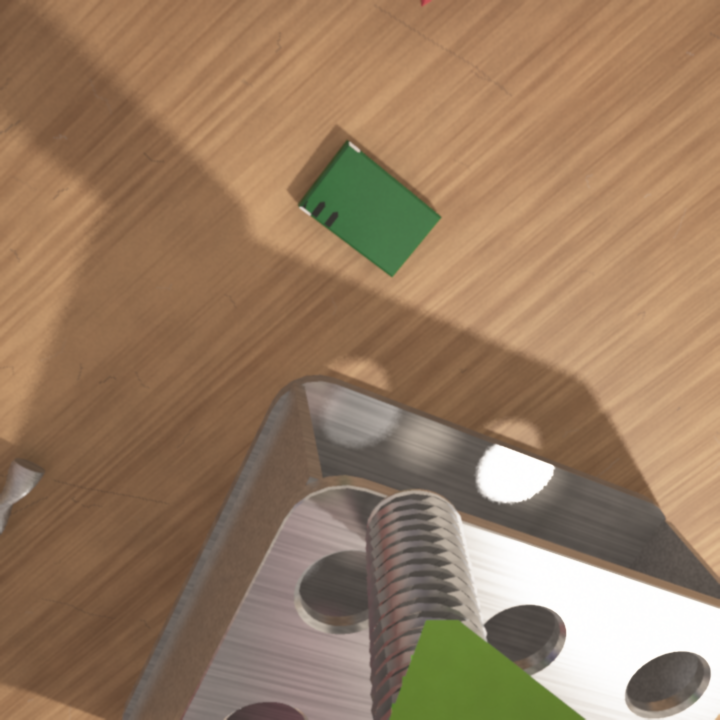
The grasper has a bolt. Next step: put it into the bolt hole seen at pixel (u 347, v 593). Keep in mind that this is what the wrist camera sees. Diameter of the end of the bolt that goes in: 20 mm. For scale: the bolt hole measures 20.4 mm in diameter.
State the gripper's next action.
Swing the bolt's back end 8° right, pivoting on its tip. Shift the bolt 17.0 mm left and 13.4 mm farther from the camera. Then guide it straight in.
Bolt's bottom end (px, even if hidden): (413, 526)
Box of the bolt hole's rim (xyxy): [299, 554, 393, 630]
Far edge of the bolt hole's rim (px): (357, 627)
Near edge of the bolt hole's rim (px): (336, 556)
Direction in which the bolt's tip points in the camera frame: [0.00, -0.41, 0.91]
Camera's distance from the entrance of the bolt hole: 17.0 cm
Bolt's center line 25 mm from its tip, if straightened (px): (444, 613)
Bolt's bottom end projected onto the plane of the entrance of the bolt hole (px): (411, 522)
